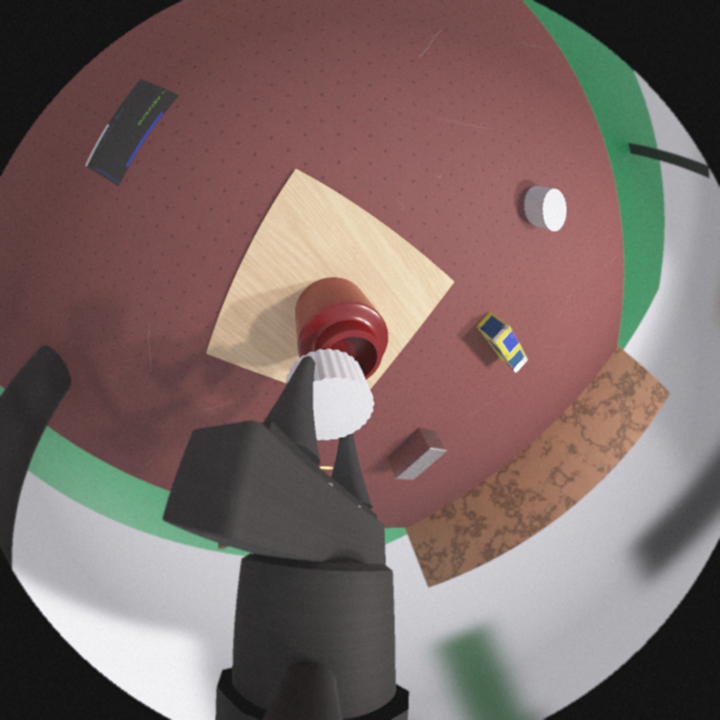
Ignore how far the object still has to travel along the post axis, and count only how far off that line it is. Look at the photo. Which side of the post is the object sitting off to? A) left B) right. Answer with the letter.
A

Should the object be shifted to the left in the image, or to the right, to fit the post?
It should be shifted to the right.

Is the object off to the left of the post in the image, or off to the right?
It's off to the left.

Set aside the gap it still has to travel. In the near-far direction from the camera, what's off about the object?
It's too far from the camera.
